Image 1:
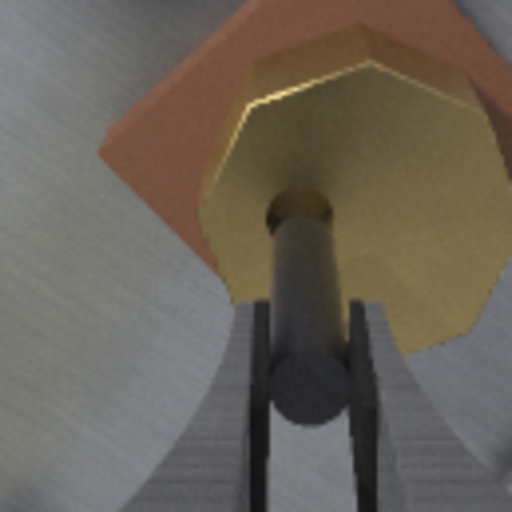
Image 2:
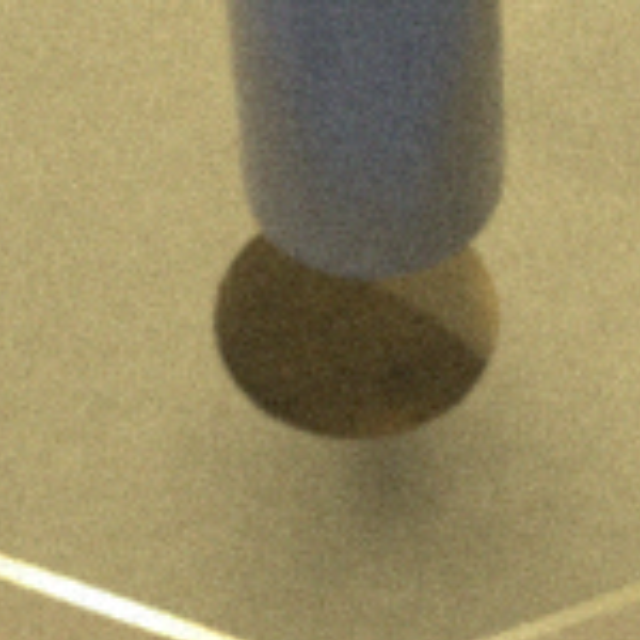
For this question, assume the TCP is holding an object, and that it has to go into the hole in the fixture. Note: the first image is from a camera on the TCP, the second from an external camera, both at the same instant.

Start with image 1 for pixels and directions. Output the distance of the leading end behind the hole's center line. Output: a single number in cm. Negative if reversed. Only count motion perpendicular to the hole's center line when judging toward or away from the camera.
0.1
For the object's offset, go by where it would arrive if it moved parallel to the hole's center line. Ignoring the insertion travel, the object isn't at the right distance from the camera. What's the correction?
Bring it closer to the camera.
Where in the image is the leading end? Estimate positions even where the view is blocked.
(303, 245)
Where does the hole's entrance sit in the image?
(300, 218)
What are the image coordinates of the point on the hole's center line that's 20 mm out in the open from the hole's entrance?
(302, 264)
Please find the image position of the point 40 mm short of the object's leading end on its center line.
(308, 360)
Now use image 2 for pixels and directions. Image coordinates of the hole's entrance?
(356, 318)
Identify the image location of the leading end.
(373, 167)
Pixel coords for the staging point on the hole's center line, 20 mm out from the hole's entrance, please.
(334, 6)
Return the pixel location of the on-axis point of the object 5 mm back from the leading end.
(368, 88)
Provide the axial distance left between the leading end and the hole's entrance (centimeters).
1.0 cm
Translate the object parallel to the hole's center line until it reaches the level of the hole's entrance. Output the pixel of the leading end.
(382, 309)
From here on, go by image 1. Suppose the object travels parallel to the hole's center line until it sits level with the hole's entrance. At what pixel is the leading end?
(302, 224)
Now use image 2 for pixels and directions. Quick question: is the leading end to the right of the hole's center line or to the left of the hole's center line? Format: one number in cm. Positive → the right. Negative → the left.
0.1
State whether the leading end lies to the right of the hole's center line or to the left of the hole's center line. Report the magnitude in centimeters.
Right, 0.1 cm
